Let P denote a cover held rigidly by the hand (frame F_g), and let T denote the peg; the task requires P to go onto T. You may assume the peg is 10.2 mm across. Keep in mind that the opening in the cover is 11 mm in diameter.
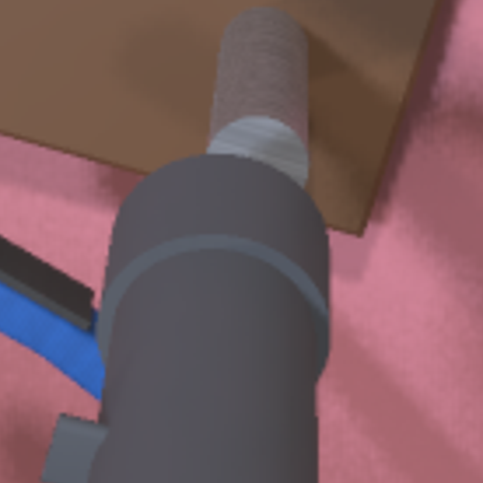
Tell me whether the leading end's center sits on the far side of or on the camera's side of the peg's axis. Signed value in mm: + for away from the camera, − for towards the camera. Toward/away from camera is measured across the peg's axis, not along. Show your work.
Leading end at [220, 249], peg at [257, 165]
Gap along the axis ≈ 29.9 mm
Pushed straight on, it lands at [231, 136]
Its miss has a component of 26.8 px towards the camera
Scale that way ≈ 9.66 px/mm
Offset = 26.8 / 9.66 = 2.8 mm
=> -2.8
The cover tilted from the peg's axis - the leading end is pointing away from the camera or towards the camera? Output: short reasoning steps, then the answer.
If it were straight, the cover would be seen about 22° from end-on
It's seen about 30° from end-on
Its rear end leans 30 - 22 = 8° away from the camera, so its leading end points towards the camera
=> towards
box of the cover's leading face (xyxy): [111, 152, 329, 342]
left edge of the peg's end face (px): [205, 161]
